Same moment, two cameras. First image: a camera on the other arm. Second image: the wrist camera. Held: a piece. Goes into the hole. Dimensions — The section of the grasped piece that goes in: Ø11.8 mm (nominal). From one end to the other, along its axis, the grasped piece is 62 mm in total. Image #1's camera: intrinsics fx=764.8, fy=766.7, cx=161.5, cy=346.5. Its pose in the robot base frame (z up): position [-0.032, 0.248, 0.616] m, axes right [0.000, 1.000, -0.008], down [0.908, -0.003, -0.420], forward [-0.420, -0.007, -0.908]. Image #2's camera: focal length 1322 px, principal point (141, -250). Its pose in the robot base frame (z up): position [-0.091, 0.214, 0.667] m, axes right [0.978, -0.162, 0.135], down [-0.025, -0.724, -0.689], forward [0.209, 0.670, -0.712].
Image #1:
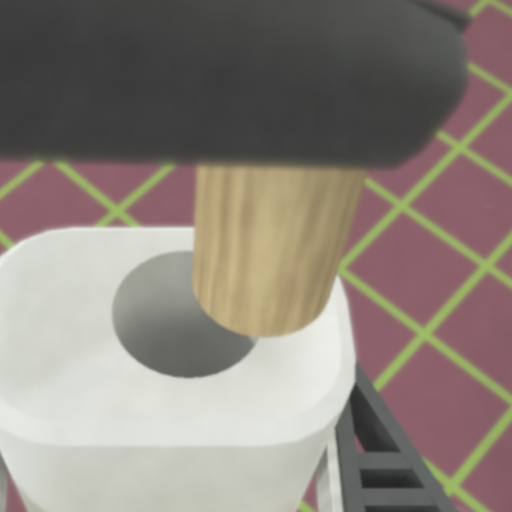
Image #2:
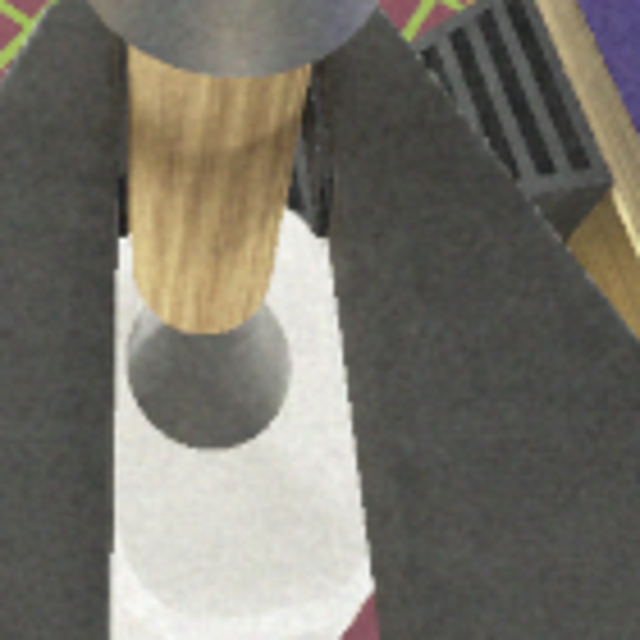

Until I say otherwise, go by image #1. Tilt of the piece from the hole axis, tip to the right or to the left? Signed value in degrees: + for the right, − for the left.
1
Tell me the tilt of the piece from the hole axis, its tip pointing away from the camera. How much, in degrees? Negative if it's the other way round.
-2
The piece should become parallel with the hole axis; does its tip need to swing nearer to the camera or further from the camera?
Further
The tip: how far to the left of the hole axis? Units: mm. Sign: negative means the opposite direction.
-6.1
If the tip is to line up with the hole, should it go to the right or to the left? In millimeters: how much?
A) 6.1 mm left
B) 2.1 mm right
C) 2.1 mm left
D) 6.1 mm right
A
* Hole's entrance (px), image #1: (187, 311)
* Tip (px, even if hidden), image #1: (259, 290)
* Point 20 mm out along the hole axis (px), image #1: (196, 148)
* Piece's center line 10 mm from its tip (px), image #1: (273, 210)
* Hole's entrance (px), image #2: (208, 359)
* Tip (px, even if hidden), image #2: (201, 268)
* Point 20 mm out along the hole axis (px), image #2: (227, 261)
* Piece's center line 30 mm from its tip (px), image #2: (216, 93)
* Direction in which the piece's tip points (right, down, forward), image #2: [0.00, 0.68, 0.73]
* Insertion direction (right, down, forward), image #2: [-0.03, 0.69, 0.72]
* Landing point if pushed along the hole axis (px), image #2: (198, 286)
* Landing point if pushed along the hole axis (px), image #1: (255, 314)
